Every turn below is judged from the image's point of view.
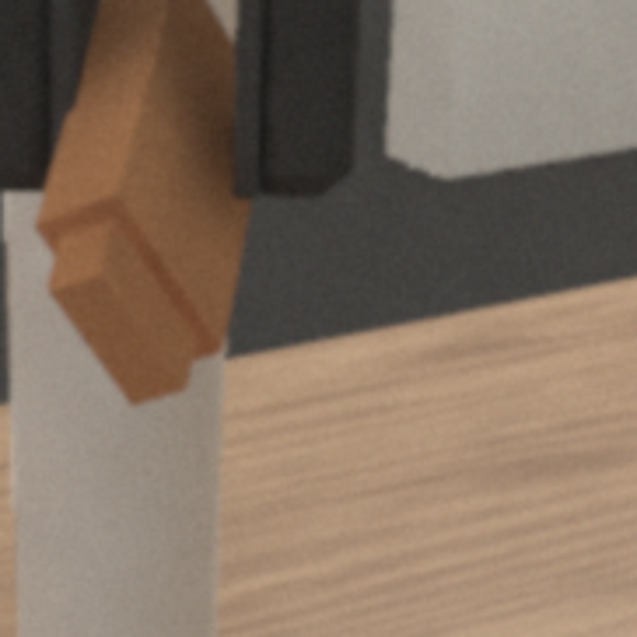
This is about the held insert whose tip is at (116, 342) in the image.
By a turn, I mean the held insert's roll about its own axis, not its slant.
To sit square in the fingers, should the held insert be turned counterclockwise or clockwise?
clockwise
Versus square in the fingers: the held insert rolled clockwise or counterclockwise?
counterclockwise
